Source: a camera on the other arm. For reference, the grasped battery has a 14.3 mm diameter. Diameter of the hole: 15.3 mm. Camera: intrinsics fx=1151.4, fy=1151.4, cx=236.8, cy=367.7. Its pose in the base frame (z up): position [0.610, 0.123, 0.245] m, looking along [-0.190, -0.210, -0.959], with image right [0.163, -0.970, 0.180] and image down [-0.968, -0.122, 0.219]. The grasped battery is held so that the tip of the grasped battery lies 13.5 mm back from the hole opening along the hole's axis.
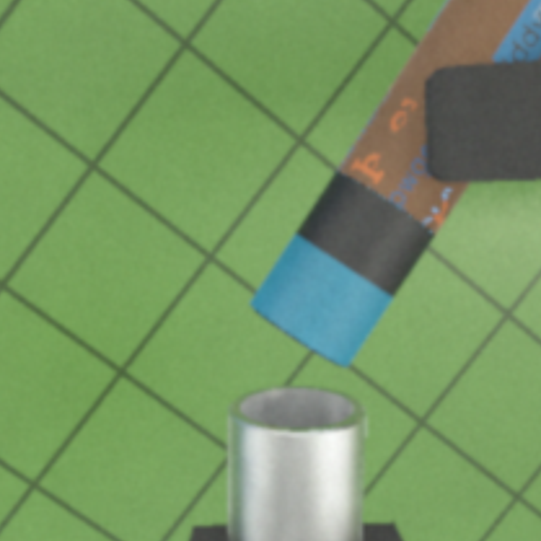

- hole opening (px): (296, 407)
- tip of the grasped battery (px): (297, 337)
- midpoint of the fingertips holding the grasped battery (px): (411, 127)
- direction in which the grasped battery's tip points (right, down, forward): [-0.54, 0.83, 0.12]
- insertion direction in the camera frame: [0.00, 0.95, 0.32]
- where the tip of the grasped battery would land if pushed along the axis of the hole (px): (295, 439)

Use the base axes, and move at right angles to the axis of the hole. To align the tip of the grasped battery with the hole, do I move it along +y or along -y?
-y

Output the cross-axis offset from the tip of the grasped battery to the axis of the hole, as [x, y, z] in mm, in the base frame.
[1.6, -2.5, -11.1]

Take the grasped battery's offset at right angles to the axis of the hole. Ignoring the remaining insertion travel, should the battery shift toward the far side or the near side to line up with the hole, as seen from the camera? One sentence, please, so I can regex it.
It should shift toward the far side.

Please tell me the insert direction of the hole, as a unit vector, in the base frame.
[-0.98, -0.19, -0.10]

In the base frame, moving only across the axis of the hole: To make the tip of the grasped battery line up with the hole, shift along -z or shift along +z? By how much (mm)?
-z, 11 mm

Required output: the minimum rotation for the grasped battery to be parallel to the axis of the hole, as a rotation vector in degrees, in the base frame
[-3, -3, 34]

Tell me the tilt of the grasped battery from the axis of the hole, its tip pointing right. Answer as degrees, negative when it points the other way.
-33

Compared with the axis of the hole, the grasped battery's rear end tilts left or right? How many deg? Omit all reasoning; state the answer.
right, 33 deg

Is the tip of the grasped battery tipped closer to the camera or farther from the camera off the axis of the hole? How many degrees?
closer, 12 deg

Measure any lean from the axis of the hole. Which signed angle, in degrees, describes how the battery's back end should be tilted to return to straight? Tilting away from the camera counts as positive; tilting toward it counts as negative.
-12°
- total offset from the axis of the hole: 12 mm
